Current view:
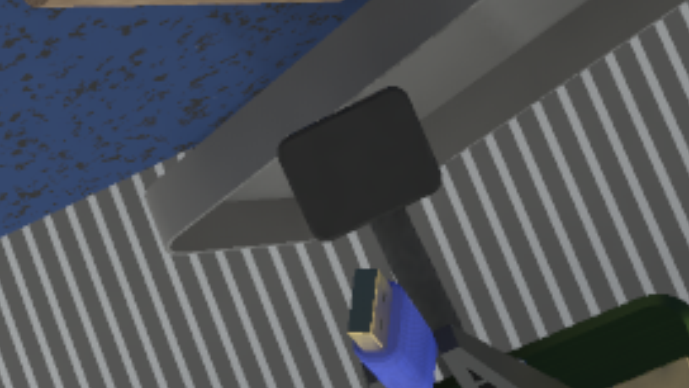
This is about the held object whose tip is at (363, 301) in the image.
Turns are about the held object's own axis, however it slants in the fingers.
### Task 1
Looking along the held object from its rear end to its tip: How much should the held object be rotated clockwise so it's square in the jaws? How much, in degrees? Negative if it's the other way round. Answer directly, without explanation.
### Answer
26
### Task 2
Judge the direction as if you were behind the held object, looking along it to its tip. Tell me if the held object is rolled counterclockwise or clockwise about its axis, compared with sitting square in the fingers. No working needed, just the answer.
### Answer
counterclockwise
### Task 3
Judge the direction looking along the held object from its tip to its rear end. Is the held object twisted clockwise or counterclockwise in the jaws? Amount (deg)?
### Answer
26° clockwise
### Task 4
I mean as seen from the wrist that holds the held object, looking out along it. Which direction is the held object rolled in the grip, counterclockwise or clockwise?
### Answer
counterclockwise
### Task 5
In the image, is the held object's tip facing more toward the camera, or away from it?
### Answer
toward
